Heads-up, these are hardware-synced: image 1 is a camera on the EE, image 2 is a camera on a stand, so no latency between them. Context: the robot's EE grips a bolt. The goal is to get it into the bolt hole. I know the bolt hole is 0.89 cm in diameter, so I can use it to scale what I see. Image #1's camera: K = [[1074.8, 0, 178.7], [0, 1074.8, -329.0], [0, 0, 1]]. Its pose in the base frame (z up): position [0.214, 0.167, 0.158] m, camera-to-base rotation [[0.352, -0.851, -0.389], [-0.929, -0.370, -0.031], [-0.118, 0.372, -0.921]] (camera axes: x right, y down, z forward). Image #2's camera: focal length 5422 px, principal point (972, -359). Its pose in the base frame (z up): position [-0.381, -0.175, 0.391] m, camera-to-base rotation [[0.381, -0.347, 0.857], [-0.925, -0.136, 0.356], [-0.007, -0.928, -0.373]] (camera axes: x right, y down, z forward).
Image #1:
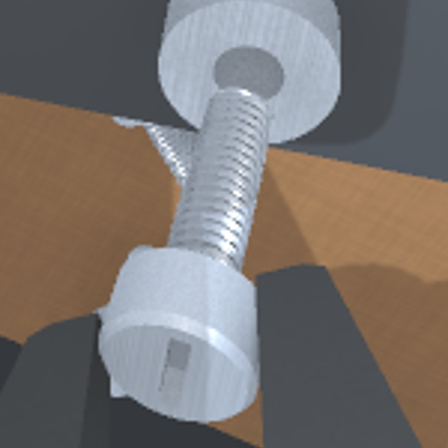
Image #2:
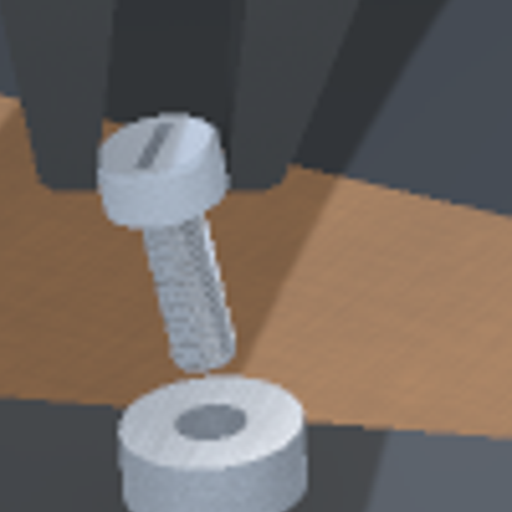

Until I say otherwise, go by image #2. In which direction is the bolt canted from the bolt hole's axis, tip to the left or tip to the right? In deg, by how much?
8° right

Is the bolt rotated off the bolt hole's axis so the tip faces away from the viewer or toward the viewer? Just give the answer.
away

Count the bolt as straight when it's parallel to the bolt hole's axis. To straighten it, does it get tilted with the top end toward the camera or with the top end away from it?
Top away

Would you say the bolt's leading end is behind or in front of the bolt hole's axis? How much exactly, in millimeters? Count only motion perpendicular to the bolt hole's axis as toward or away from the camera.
2.1 mm behind

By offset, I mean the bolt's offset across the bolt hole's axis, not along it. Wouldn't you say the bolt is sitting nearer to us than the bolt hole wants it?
No
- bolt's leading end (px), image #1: (240, 111)
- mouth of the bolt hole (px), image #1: (248, 74)
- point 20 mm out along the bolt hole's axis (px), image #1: (237, 209)
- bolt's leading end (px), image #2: (205, 355)
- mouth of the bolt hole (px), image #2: (211, 422)
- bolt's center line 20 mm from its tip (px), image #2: (172, 218)
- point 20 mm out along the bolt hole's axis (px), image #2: (201, 278)
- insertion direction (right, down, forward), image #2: [0.01, 0.93, 0.37]
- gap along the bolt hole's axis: 8.3 mm
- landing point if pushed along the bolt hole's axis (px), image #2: (209, 413)
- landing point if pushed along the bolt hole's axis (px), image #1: (244, 61)

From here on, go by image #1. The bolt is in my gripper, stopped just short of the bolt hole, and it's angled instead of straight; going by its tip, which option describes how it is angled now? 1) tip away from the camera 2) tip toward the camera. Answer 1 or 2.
2

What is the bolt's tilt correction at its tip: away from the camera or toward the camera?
The tip needs 5° away from the camera.

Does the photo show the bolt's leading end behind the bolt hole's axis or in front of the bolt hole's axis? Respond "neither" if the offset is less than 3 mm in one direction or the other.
neither

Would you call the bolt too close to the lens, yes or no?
Yes
